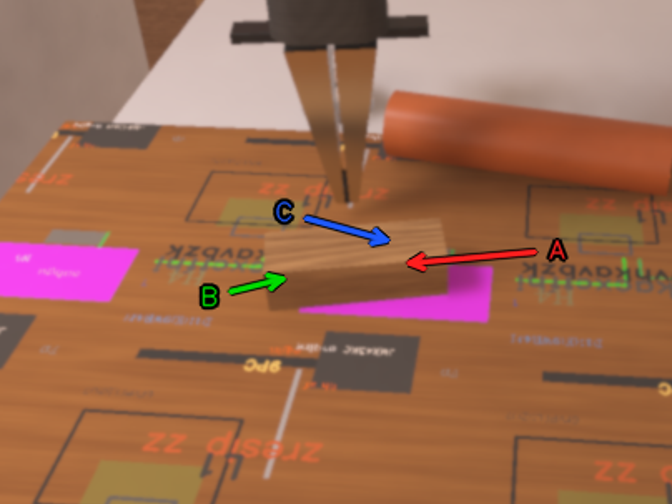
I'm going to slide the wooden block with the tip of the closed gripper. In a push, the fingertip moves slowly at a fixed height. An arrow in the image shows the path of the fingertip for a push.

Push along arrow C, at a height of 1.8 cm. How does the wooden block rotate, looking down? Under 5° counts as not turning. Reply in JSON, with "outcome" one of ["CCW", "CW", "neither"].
{"outcome": "CW"}
